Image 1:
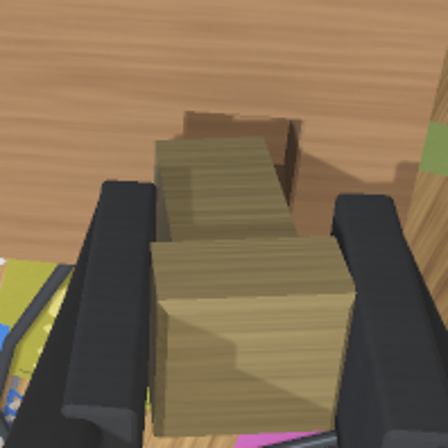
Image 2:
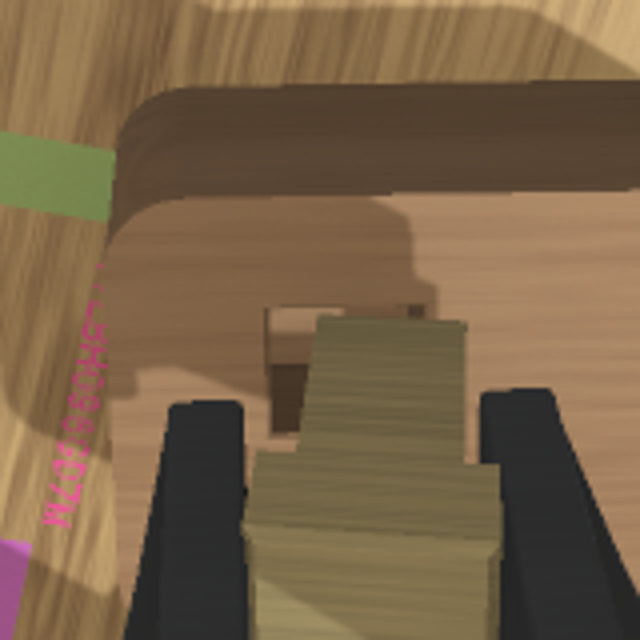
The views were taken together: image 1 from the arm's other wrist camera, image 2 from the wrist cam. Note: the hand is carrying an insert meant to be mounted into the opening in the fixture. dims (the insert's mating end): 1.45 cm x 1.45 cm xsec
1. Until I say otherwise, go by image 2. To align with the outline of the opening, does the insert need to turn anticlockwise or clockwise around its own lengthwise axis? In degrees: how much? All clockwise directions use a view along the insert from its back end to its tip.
Clockwise, 1.6°

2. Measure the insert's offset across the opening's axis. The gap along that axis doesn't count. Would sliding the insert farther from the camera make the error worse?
No

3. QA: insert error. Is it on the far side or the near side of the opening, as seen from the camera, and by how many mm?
Near side, 0.8 mm

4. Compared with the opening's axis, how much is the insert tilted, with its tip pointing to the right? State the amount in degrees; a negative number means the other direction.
8.6

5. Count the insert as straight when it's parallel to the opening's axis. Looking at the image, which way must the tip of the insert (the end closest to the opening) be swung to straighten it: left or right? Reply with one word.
left

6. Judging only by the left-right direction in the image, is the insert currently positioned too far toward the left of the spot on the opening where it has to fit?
No
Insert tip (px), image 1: (206, 182)
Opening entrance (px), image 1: (239, 164)
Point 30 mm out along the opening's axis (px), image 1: (245, 322)
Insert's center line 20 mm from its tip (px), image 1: (230, 284)
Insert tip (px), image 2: (392, 379)
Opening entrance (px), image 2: (345, 373)
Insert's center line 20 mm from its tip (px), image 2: (380, 520)
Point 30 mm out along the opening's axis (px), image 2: (372, 595)
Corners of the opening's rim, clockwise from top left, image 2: (269, 311), (424, 308), (419, 433), (269, 436)
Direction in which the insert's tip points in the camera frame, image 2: [0.14, -0.39, 0.91]
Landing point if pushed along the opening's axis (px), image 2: (389, 361)
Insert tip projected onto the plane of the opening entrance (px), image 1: (206, 170)
